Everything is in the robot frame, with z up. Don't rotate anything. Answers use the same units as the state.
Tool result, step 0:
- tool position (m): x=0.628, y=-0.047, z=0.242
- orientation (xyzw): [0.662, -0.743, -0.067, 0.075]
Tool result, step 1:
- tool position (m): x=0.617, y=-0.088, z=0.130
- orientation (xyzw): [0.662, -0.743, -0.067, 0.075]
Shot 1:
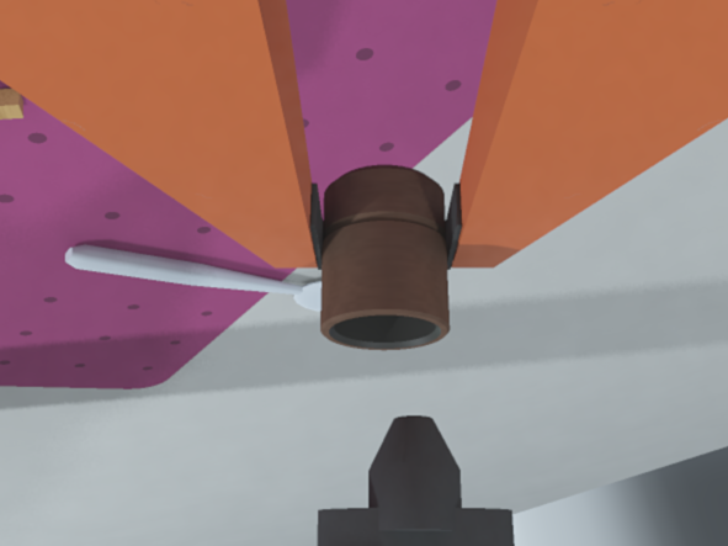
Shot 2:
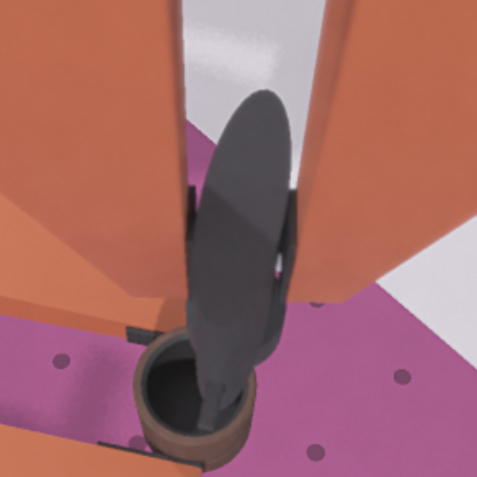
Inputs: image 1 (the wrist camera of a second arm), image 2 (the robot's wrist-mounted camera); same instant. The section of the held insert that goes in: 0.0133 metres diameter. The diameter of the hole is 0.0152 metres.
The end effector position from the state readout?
x=0.617, y=-0.088, z=0.130
